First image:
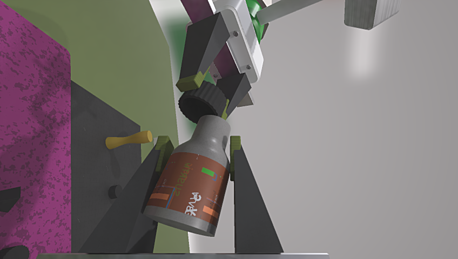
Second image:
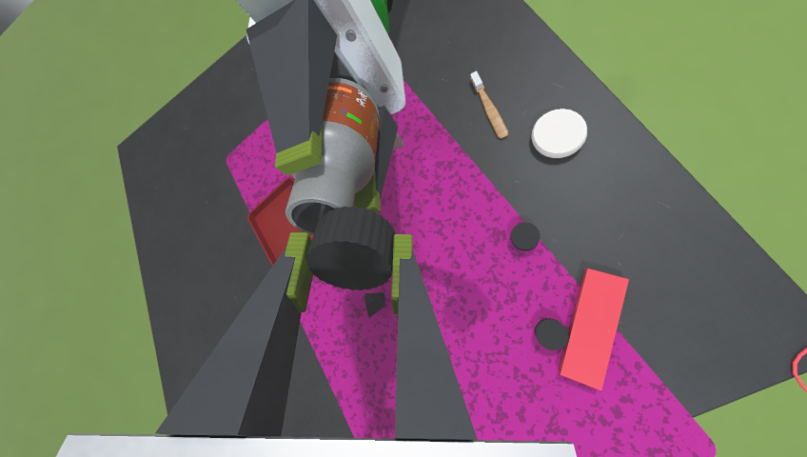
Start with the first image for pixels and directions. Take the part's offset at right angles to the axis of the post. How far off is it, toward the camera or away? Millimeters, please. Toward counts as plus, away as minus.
+5.4 mm

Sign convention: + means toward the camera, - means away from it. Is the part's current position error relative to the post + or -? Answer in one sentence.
The error is +.

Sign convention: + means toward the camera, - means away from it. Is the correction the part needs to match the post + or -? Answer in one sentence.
The correction is -.

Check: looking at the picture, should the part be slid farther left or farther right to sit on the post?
Farther right

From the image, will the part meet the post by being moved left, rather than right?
No

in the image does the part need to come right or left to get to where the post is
right

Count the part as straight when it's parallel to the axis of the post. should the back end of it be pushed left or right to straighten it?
left
